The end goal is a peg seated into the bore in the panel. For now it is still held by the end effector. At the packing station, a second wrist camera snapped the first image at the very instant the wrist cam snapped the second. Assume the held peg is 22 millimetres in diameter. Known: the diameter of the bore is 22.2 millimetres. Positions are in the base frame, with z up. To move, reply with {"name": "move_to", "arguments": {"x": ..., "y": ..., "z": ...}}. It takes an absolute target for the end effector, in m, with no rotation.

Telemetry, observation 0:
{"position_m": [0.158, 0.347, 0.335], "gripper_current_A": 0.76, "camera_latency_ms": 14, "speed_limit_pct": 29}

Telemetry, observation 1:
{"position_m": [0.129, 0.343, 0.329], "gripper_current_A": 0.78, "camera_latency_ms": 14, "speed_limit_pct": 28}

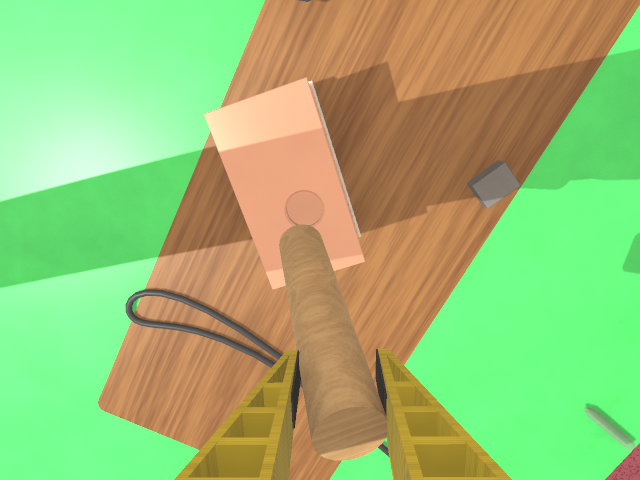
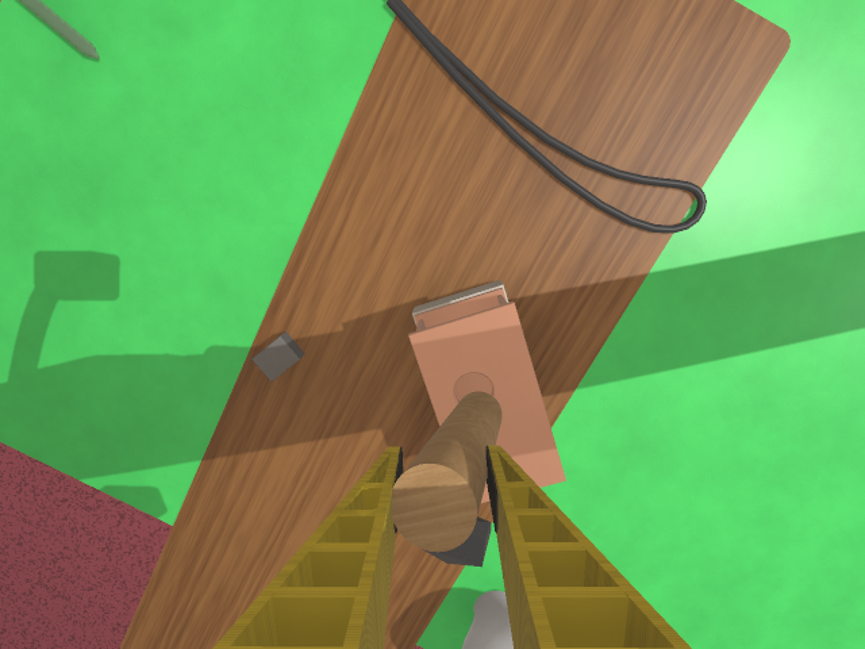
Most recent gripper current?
0.78 A
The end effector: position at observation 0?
[0.158, 0.347, 0.335]
